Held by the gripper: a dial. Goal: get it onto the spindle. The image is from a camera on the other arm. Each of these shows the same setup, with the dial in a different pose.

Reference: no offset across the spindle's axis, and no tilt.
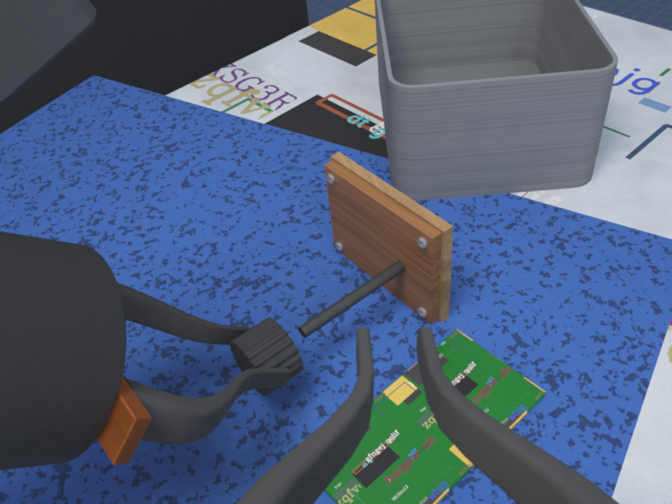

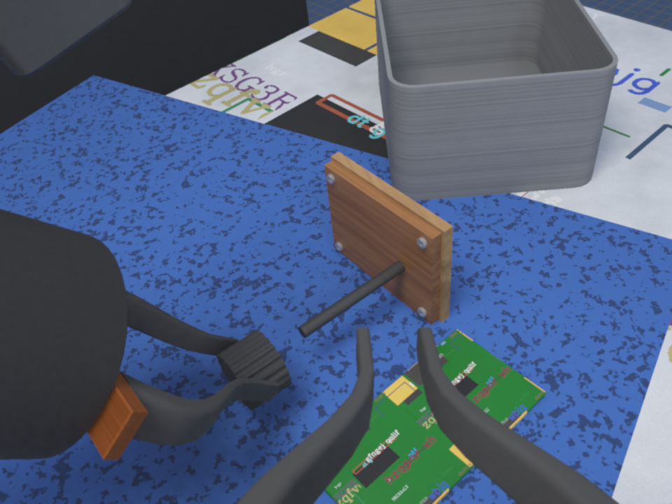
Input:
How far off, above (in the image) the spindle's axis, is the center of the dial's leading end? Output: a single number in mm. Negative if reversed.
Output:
-2
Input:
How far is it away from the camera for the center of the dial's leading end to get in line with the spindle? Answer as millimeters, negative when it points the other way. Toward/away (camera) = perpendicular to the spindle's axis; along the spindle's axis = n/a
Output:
+2
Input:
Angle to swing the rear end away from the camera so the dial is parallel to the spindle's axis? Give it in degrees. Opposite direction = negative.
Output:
-2

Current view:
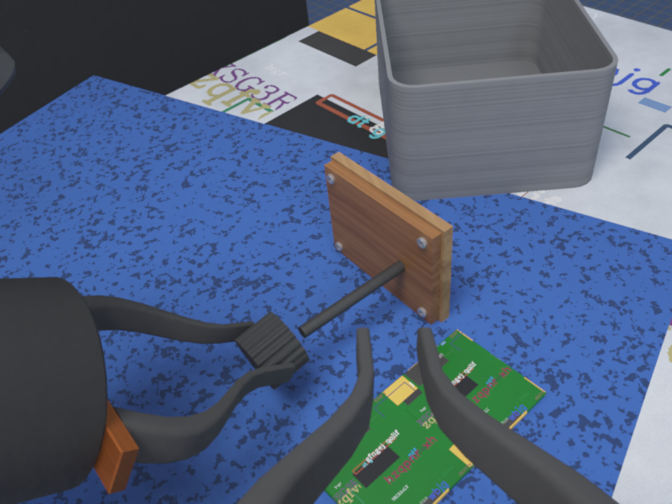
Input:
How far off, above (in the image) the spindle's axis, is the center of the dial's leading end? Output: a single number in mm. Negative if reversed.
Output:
+2
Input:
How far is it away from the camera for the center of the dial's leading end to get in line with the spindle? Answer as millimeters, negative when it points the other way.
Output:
+1
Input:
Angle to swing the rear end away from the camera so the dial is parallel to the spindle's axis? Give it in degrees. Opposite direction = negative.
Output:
-8
